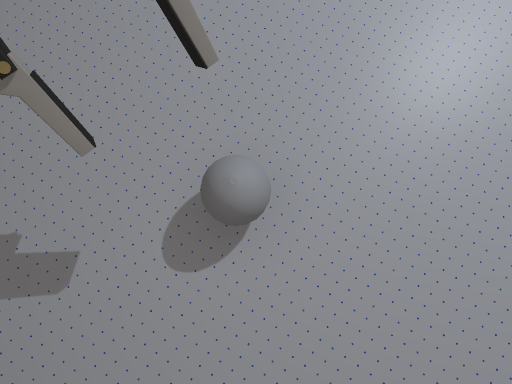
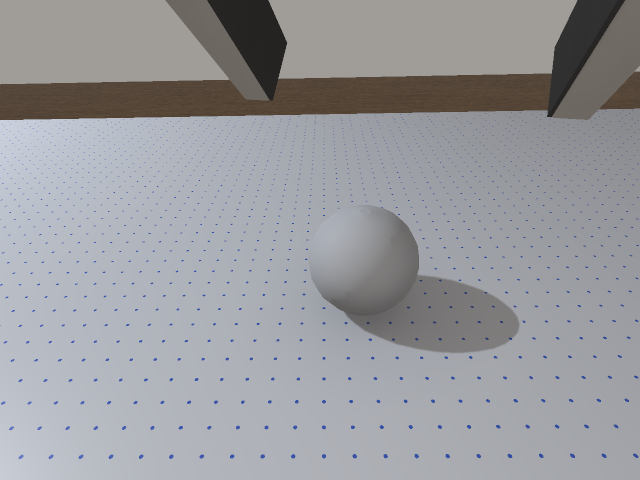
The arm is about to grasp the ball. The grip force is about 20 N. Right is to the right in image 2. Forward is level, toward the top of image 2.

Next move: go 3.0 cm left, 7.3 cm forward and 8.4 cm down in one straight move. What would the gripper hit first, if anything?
The ball
